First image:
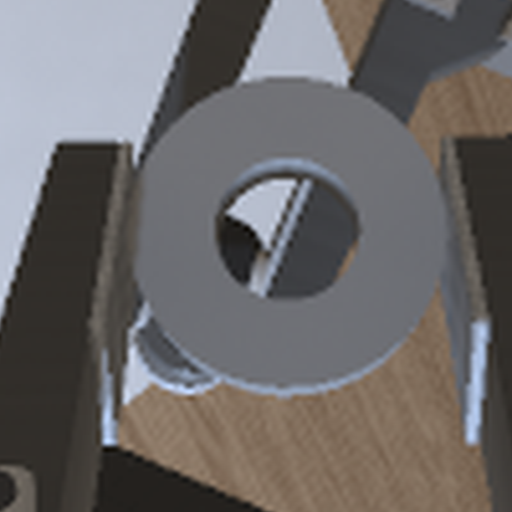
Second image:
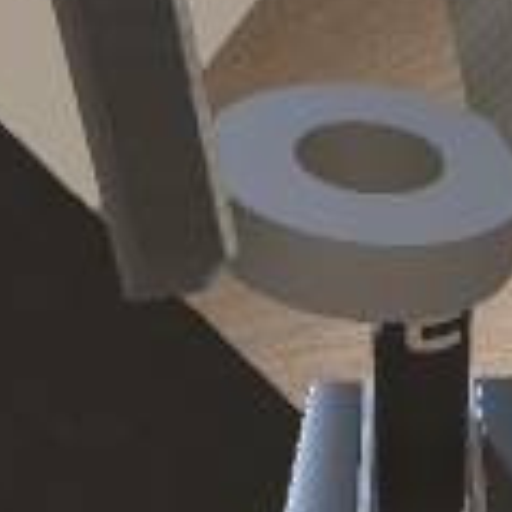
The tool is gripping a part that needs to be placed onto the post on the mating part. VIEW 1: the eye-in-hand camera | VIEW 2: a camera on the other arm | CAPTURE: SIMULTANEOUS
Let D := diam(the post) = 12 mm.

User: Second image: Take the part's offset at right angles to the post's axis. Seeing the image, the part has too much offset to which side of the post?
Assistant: The left

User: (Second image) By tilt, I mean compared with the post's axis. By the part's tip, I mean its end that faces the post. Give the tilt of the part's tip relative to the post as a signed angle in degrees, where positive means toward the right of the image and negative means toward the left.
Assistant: -7°

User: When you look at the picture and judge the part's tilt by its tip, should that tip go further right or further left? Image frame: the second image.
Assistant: The tip should go further right.

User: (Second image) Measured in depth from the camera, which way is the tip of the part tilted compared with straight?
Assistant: Toward the camera

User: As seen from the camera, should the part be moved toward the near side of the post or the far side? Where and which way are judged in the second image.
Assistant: far

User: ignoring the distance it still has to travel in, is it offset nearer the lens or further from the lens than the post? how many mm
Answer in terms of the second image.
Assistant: nearer the lens, 3.7 mm
